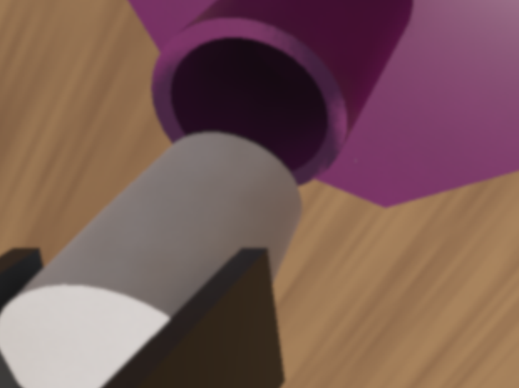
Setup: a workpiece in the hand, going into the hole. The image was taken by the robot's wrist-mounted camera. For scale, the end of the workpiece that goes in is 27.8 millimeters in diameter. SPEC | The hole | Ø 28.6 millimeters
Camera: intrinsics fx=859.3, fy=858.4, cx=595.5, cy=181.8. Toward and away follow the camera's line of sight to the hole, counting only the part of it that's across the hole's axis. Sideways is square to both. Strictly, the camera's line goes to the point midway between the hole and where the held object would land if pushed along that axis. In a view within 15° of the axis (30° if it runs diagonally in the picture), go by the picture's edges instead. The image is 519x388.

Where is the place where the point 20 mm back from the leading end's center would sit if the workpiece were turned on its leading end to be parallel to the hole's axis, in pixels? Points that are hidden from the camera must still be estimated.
(183, 261)

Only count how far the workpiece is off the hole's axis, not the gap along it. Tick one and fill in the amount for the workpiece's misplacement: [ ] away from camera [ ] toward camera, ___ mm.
Away from camera, 6 mm

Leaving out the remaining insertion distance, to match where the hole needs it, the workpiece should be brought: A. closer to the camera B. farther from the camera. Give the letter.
A

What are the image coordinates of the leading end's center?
(230, 193)

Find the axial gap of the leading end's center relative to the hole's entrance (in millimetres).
16 mm

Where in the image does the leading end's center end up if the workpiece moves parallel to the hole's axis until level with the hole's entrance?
(261, 150)

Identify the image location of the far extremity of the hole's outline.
(212, 160)

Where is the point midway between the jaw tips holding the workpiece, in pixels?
(155, 313)

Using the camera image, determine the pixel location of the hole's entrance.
(250, 109)

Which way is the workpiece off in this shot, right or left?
It's off to the right.

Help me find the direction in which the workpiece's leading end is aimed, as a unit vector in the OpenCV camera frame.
[0.05, -0.57, 0.82]

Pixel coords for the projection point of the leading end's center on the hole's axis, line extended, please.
(217, 150)

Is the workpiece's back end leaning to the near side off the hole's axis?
no

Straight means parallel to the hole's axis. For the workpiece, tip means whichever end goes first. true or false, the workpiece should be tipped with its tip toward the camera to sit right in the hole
false
